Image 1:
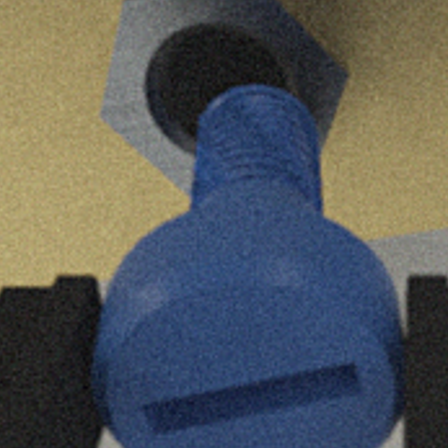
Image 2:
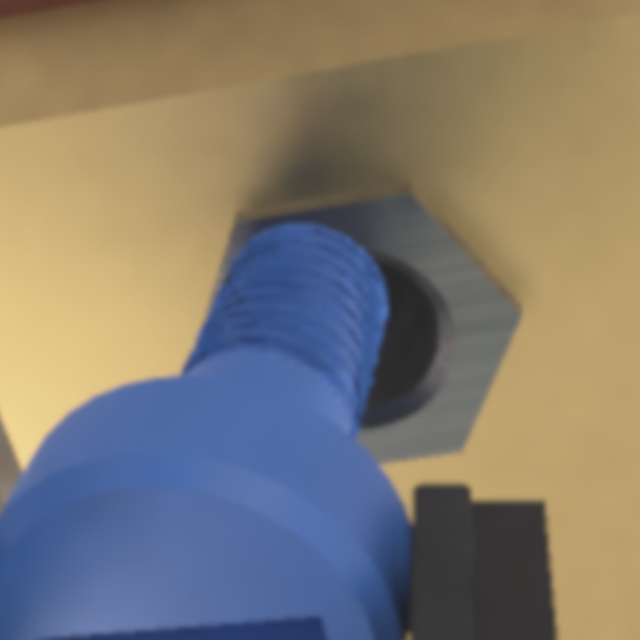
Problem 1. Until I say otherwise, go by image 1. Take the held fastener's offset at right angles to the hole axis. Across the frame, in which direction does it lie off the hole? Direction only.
right
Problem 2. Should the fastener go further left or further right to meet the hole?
left
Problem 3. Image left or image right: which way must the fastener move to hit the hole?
Image left
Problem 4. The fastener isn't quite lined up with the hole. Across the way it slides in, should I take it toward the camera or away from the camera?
toward
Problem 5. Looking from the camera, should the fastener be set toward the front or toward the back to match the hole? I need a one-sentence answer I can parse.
It should be set toward the front.
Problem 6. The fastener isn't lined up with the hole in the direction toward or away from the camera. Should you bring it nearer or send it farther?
Nearer
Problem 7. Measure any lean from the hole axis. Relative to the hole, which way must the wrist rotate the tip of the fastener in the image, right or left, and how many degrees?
Right, 6 degrees
